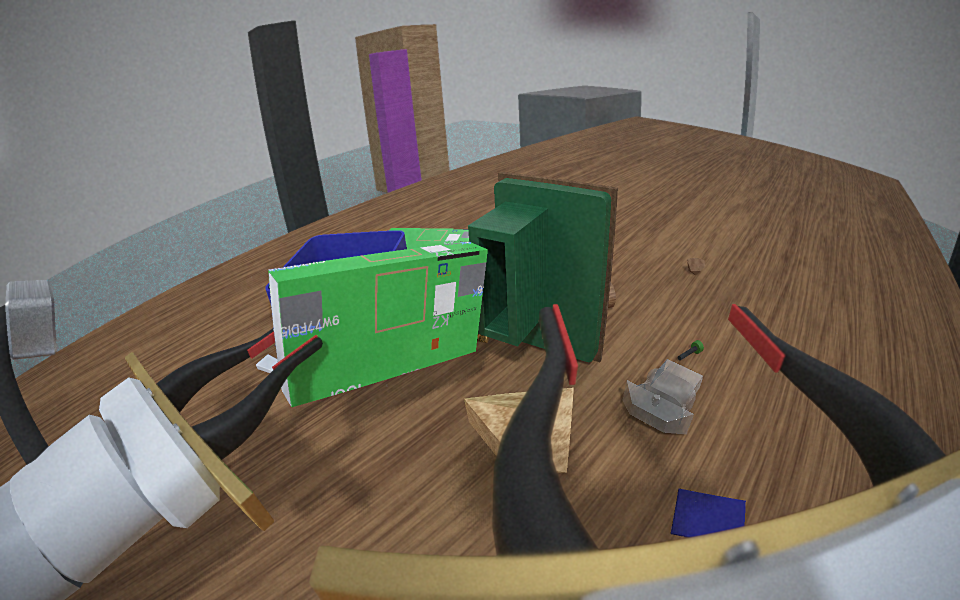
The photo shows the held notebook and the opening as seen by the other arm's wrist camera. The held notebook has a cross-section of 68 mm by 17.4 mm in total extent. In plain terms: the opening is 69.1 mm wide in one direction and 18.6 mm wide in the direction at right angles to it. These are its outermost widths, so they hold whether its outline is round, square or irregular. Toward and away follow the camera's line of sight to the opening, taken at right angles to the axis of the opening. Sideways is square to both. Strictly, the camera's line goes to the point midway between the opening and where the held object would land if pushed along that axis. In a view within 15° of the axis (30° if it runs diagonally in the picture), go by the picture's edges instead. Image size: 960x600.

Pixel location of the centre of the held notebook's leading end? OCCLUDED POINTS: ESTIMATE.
[472, 297]
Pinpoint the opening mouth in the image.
[493, 289]
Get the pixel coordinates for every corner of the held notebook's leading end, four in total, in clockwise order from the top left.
[469, 241], [487, 249], [475, 351], [459, 339]
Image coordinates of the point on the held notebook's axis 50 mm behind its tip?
[403, 313]
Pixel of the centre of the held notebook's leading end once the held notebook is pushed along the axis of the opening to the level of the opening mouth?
[487, 285]
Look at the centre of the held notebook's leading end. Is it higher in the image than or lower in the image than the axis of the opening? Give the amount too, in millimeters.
higher, 4.8 mm
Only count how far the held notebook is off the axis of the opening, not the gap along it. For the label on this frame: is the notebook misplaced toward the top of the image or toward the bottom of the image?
Top
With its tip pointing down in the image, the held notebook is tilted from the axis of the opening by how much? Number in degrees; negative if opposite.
22
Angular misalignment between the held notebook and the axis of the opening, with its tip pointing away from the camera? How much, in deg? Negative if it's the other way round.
-2
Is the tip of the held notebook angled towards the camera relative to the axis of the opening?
yes
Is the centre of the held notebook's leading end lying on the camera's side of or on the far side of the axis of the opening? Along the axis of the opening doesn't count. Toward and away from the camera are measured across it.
far side
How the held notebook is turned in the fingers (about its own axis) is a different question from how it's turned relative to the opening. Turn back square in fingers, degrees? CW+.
-2°
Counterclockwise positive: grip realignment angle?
+2°
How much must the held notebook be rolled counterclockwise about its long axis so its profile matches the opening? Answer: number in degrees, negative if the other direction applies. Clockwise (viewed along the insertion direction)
1
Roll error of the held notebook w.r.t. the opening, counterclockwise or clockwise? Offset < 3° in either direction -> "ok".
ok
